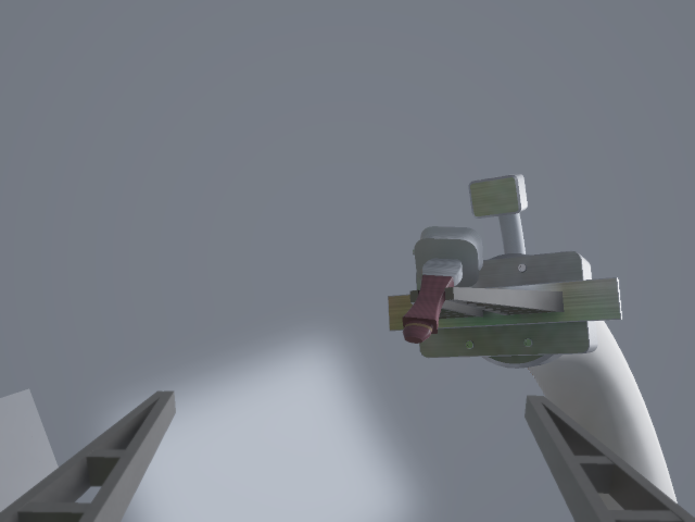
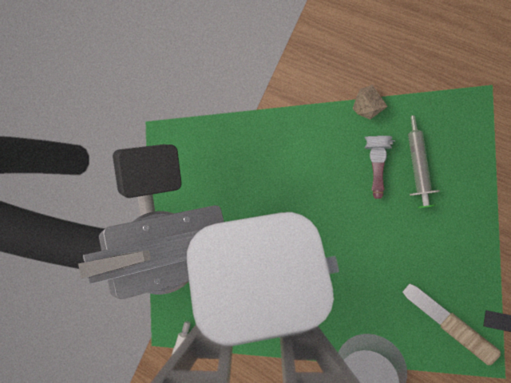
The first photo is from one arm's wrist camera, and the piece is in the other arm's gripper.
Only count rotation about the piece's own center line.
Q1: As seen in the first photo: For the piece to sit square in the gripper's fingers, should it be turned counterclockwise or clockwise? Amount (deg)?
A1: 10.8° counterclockwise
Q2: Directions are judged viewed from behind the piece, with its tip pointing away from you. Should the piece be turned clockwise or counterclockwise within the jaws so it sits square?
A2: clockwise
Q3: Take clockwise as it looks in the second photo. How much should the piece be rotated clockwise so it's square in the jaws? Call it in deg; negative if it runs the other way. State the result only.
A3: 10.8
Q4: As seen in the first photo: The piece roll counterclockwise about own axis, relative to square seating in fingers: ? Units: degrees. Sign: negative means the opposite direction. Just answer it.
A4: -10.8
